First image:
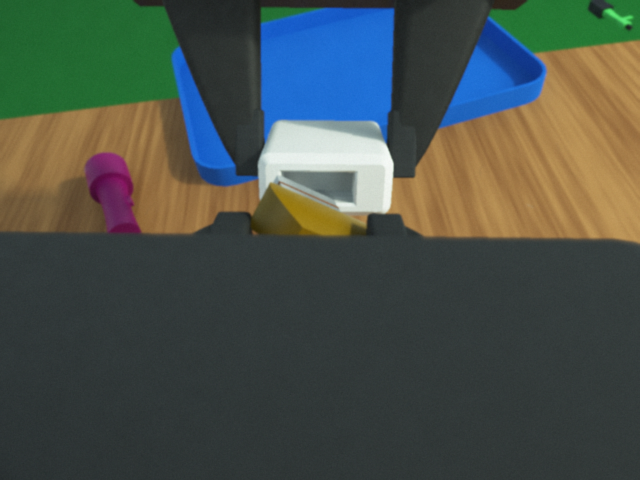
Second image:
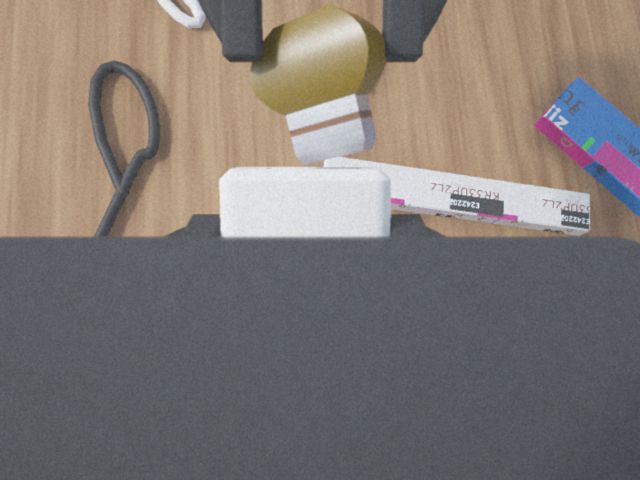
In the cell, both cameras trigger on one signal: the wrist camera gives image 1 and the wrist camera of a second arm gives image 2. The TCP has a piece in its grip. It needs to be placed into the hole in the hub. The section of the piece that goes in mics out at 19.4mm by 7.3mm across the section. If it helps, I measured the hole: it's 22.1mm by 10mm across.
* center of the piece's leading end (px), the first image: [298, 195]
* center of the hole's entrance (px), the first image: [317, 188]
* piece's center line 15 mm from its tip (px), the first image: [308, 216]
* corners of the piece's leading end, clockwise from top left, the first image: [278, 174], [327, 196], [317, 213], [269, 193]
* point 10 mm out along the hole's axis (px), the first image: [317, 201]
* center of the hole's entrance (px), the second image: [315, 168]
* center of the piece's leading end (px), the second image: [338, 156]
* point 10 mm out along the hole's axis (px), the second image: [314, 126]
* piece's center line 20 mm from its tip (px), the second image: [319, 75]
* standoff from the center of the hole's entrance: 3 mm
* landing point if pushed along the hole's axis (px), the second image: [337, 167]
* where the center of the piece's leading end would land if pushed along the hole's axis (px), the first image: [299, 191]
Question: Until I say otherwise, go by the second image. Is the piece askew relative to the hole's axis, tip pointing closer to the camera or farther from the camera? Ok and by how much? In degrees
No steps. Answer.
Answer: 1° closer
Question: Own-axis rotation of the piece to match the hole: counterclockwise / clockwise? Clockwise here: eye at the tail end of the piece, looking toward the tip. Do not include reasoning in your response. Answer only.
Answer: counterclockwise
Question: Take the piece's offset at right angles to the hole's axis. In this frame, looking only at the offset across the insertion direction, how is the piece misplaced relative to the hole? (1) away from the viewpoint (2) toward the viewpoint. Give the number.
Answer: 1
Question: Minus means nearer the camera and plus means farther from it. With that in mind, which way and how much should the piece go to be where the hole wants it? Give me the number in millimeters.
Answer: -1 mm
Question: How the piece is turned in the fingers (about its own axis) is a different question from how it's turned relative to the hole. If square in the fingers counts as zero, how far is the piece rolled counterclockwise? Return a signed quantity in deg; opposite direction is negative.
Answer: -29
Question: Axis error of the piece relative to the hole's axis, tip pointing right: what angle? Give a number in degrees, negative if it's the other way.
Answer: 14
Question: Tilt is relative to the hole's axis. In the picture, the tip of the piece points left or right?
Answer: right
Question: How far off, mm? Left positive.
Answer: -6 mm
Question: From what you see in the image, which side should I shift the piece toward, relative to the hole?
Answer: The left
